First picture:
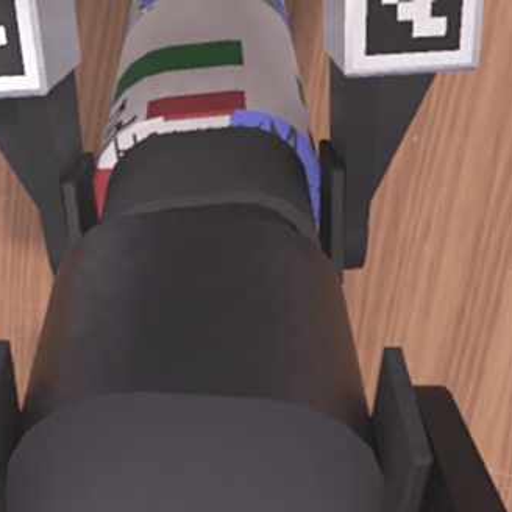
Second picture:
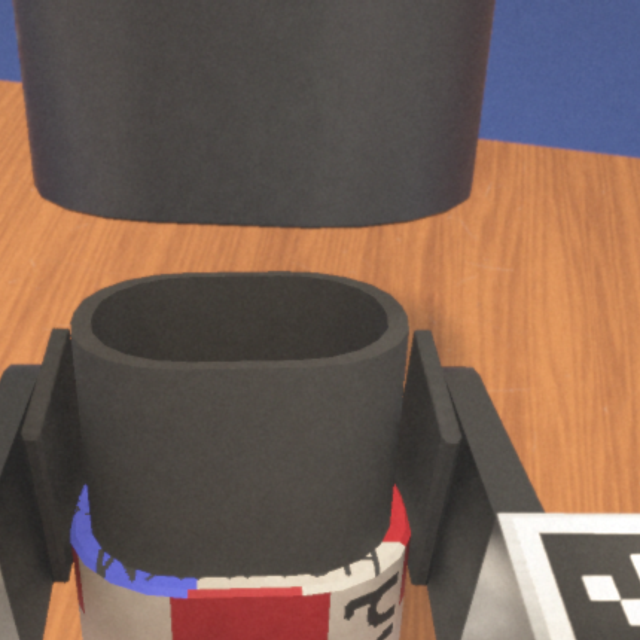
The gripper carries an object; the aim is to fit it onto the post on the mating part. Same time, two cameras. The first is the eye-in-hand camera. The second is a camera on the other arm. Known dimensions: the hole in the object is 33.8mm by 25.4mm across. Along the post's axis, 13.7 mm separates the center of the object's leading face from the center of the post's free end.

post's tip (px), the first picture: (208,273)
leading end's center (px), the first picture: (197,315)
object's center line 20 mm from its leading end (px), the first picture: (196,413)
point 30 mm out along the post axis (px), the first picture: (208,406)
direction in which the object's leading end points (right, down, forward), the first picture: [0.00, -0.64, 0.77]
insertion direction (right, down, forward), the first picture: [0.00, -0.64, 0.77]
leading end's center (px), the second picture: (252,178)
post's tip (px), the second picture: (239,314)
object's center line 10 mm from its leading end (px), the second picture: (253,57)
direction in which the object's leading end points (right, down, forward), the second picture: [0.00, 0.88, 0.47]
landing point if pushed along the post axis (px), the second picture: (252,321)
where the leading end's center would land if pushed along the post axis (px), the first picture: (198,262)
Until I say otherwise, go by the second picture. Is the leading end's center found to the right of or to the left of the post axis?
right
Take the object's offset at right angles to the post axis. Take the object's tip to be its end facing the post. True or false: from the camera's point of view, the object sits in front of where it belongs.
True
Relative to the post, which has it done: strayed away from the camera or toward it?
toward
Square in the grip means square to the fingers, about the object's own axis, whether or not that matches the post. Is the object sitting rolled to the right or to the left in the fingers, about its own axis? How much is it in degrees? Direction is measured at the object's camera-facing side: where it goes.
3° left
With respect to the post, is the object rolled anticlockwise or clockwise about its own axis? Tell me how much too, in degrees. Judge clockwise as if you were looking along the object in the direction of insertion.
10° clockwise
